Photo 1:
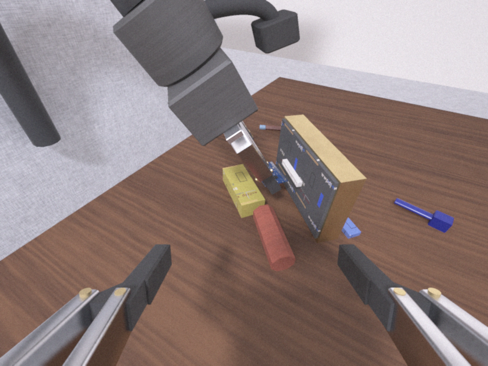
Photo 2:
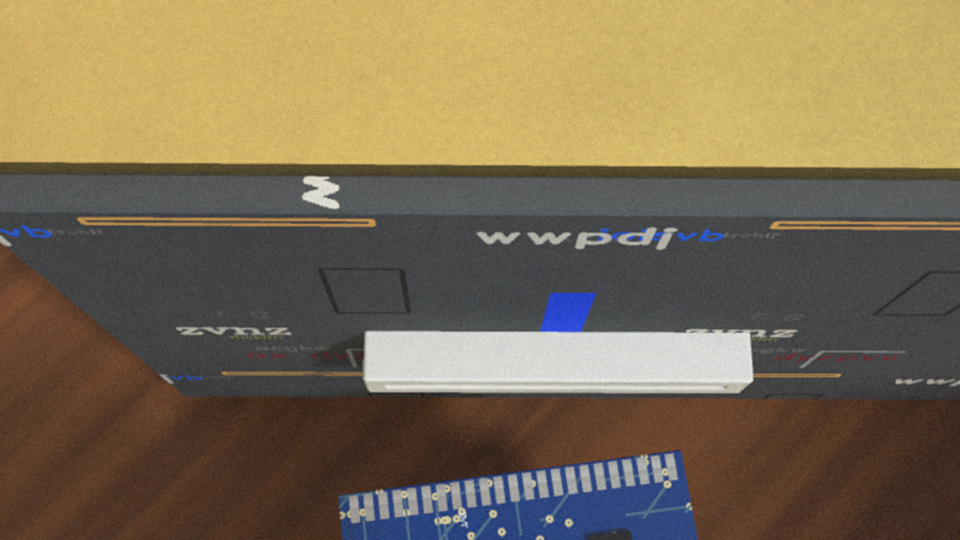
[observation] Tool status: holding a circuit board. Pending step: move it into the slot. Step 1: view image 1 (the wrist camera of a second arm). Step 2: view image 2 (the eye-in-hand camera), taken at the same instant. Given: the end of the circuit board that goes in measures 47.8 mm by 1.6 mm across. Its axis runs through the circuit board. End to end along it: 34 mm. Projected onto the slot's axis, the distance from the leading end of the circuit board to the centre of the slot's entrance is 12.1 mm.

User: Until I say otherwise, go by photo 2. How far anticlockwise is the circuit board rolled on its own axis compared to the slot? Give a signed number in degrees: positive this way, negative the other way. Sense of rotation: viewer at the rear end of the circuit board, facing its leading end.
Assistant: 0.9

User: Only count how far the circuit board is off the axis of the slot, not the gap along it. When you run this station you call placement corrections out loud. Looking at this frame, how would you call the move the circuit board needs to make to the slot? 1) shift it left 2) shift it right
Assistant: 2

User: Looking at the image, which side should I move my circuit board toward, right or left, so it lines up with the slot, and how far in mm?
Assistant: Right, 6.6 mm

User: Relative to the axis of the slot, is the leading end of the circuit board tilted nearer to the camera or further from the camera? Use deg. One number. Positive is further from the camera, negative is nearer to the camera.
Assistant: -0.5

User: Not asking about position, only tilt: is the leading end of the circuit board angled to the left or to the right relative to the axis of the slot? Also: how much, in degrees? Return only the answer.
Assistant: 7.5° left

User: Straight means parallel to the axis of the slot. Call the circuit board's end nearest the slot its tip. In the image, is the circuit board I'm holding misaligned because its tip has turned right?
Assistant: No

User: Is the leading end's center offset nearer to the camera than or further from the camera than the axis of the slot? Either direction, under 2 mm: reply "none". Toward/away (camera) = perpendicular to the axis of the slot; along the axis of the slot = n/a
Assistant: none
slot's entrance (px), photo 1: (289, 172)
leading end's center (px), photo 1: (279, 170)
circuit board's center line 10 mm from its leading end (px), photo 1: (273, 172)
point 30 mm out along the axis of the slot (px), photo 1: (269, 175)
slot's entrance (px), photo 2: (556, 387)
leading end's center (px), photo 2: (510, 472)
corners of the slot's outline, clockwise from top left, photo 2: (387, 385), (725, 386), (722, 389), (388, 388)
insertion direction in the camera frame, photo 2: [0.00, -0.95, 0.31]
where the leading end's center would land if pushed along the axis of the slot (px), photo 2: (509, 387)
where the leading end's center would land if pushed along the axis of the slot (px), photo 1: (287, 169)

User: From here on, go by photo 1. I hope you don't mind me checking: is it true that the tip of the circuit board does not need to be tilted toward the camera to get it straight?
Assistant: No

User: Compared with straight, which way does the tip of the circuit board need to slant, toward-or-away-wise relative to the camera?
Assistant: Toward the camera
